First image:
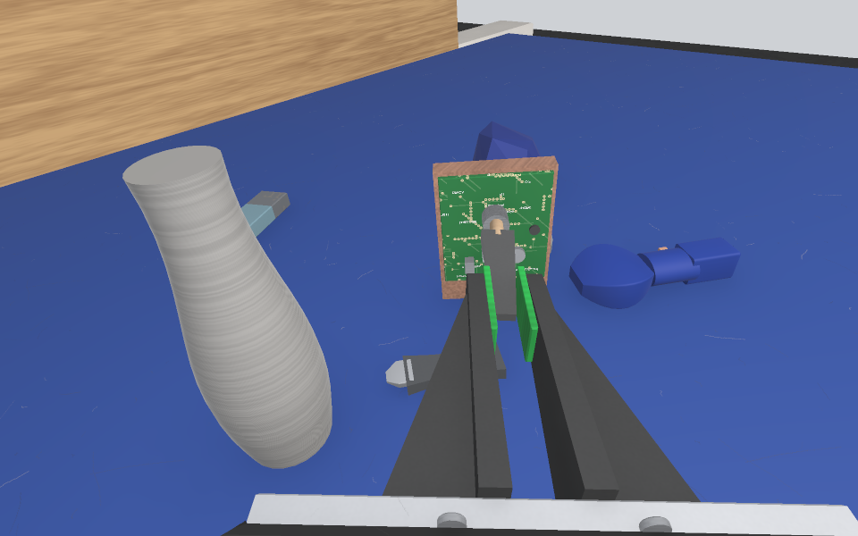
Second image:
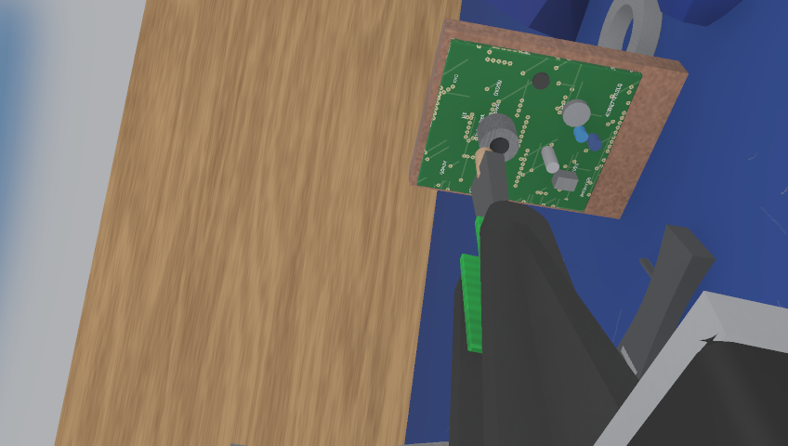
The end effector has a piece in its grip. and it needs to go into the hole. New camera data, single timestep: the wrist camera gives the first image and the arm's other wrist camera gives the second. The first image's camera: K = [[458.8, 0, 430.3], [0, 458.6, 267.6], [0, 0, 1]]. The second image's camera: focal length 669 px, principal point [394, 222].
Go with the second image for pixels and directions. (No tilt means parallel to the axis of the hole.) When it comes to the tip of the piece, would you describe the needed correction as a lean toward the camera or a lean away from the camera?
Away
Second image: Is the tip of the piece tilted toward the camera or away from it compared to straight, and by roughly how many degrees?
Toward the camera, 2.2°
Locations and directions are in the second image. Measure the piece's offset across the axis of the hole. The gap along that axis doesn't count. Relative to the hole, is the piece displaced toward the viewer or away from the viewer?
Toward the viewer
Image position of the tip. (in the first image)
[496, 224]
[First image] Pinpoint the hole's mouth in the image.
[496, 226]
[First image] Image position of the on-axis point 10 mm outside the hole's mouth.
[498, 241]
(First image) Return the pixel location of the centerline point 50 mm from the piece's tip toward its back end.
[504, 314]
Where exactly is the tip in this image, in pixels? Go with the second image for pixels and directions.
[484, 155]
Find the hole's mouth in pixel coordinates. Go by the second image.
[499, 146]
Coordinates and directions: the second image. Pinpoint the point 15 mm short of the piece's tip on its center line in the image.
[489, 189]
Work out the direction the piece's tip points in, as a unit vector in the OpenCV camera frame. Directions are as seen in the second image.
[0.02, -0.63, 0.78]
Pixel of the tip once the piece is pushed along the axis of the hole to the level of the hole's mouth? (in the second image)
[482, 145]
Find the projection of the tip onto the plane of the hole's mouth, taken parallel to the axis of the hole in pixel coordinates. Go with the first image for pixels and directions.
[495, 217]
